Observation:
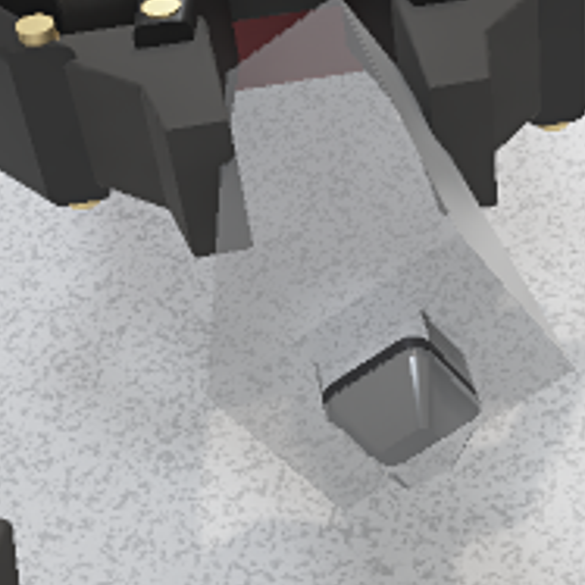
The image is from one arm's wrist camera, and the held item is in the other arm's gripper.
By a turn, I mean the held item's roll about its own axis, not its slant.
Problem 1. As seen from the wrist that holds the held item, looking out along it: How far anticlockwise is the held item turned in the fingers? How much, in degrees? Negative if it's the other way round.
-30
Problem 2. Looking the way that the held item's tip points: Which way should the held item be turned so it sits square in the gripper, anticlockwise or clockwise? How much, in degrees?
Anticlockwise, 30°
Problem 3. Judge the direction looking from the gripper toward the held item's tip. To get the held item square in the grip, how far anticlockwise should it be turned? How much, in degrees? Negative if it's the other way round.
+30
